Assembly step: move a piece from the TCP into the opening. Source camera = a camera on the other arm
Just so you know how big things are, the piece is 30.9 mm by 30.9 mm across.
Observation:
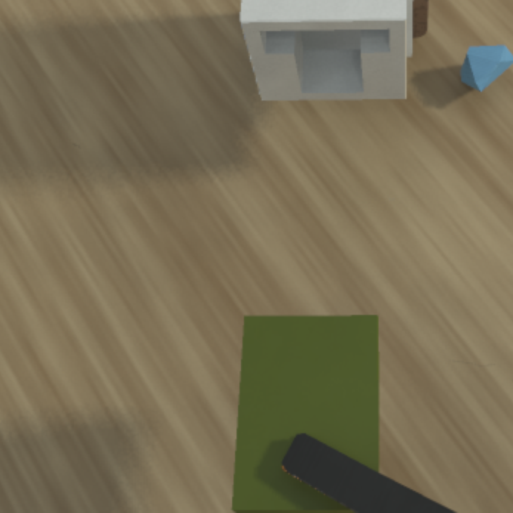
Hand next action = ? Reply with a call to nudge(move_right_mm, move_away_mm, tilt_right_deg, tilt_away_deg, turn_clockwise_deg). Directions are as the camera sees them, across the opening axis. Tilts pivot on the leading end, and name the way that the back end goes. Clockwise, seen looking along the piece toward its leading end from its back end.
nudge(1.2, 0.7, 0, 0, 0)
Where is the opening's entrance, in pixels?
(328, 63)
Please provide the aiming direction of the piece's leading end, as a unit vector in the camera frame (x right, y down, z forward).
[0.00, -0.88, 0.48]
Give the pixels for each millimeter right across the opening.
3.5
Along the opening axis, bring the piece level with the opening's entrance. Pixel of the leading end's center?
(324, 61)
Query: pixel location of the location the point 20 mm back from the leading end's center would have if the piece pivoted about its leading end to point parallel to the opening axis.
(313, 418)
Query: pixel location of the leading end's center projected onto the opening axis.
(321, 334)
